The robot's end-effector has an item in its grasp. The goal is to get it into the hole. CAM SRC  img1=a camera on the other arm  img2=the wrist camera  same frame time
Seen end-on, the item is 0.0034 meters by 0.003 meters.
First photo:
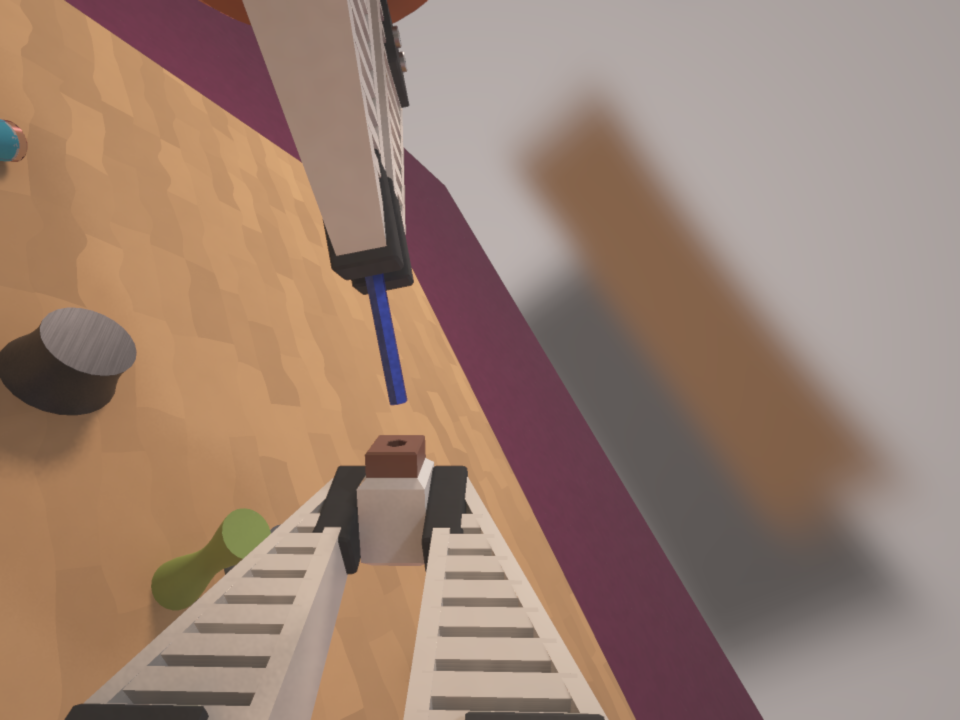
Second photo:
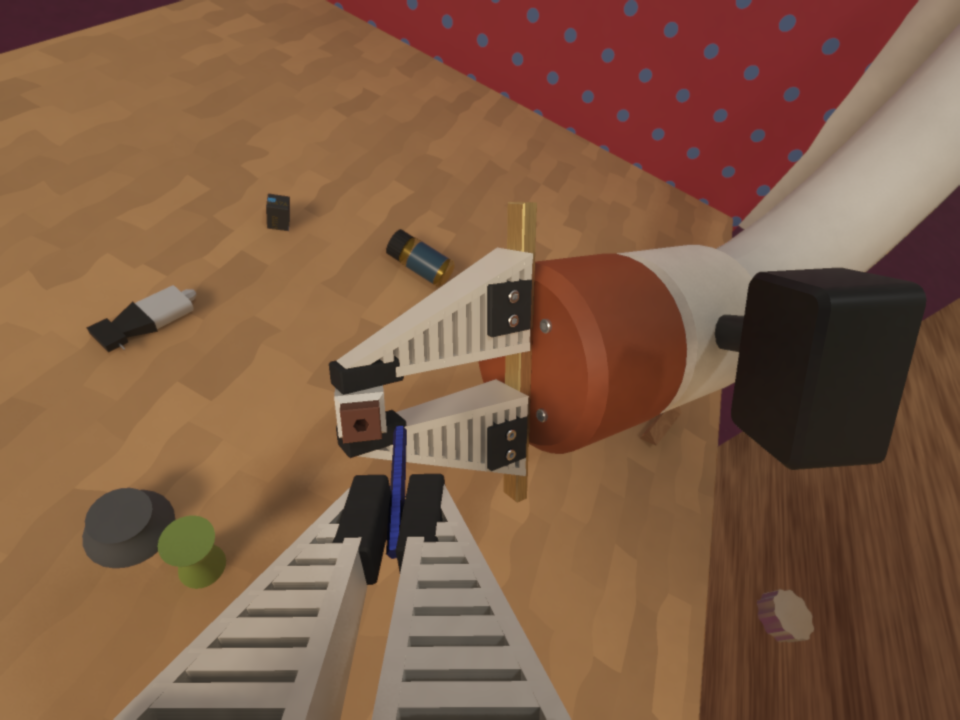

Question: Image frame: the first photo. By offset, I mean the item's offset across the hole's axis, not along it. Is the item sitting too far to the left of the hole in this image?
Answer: No

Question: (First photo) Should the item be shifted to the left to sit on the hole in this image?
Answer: Yes

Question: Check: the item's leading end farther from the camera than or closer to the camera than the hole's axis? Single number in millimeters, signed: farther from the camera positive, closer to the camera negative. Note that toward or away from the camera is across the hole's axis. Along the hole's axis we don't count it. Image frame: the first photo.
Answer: -11

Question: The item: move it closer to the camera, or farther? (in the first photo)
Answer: Farther

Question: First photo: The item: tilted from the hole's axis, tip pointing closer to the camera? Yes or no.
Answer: yes

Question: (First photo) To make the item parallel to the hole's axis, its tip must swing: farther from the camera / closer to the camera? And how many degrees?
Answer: 9 deg farther

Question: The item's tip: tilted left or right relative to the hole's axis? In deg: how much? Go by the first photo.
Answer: 8 deg right

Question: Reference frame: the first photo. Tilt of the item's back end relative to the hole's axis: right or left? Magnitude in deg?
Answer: 8 deg left

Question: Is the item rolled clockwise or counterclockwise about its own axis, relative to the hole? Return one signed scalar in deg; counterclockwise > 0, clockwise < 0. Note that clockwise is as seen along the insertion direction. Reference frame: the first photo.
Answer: 3

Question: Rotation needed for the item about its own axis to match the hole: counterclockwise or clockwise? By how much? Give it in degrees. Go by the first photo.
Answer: 3 deg clockwise
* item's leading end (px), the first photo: [399, 403]
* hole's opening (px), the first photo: [396, 443]
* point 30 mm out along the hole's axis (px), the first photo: [389, 294]
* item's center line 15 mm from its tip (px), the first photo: [383, 321]
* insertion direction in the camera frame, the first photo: [0.01, 0.99, 0.17]
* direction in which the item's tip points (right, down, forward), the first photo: [0.18, 0.98, 0.05]
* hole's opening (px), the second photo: [361, 425]
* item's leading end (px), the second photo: [400, 430]
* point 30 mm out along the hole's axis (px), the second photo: [362, 487]
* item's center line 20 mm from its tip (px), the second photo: [397, 485]
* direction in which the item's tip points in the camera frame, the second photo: [-0.11, -0.49, 0.86]
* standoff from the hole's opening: 11 mm
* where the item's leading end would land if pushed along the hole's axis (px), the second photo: [397, 411]
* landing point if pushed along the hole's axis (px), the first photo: [401, 462]
